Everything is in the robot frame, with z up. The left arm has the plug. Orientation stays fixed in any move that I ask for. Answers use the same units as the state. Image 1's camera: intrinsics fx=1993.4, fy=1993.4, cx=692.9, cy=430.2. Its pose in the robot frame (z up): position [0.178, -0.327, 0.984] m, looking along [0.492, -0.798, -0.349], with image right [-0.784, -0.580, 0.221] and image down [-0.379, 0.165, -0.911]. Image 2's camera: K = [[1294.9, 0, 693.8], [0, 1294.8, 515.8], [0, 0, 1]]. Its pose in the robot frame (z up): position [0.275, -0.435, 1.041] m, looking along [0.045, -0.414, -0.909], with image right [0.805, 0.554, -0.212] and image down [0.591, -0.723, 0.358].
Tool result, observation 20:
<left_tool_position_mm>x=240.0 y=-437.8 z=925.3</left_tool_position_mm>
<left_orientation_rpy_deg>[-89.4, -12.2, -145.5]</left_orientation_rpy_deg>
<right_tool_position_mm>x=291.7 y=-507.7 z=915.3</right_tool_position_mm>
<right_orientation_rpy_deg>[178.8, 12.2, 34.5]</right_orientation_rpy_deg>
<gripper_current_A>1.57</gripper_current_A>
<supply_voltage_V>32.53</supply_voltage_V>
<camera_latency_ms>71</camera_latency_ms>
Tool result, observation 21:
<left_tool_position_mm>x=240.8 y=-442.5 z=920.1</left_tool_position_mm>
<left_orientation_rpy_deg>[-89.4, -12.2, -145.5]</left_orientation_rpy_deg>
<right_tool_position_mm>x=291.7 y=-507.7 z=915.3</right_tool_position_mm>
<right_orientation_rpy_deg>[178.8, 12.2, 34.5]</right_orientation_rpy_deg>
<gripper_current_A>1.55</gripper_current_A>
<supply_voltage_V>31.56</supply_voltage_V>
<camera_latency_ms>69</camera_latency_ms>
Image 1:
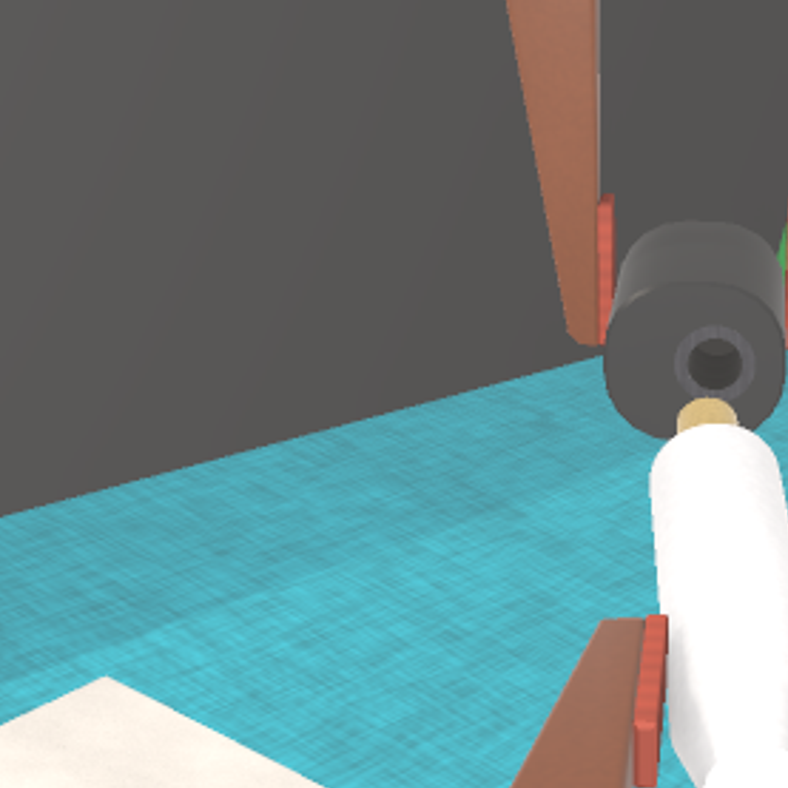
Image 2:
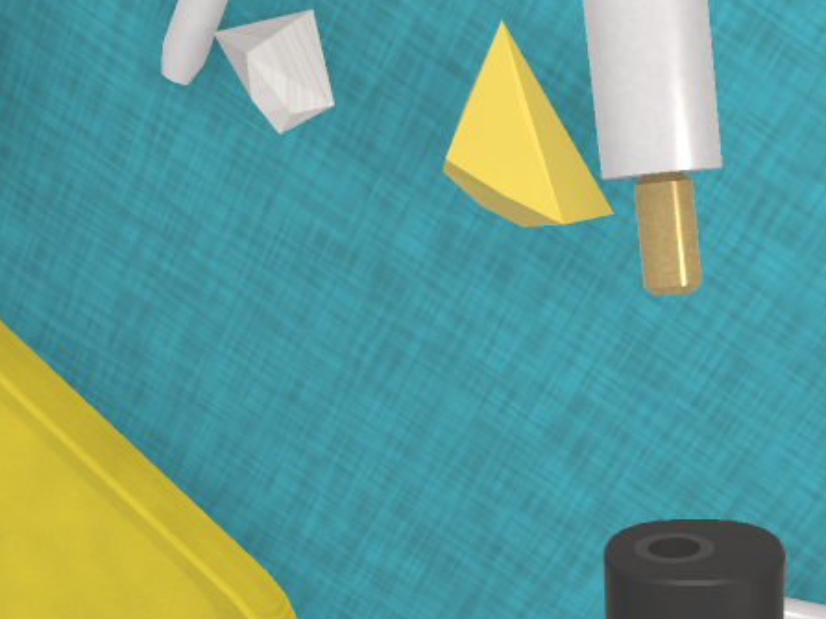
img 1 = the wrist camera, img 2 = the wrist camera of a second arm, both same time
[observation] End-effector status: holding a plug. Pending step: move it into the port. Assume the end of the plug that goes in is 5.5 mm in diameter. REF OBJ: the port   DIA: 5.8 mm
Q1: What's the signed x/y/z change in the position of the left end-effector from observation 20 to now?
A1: x=0.8 y=-4.7 z=-5.2
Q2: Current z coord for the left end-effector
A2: 920.1 mm
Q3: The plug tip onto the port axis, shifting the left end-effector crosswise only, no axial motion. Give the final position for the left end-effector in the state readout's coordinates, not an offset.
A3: x=239.9 y=-443.2 z=915.8
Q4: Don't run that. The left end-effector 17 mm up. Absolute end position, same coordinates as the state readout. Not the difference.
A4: x=240.8 y=-442.5 z=937.1
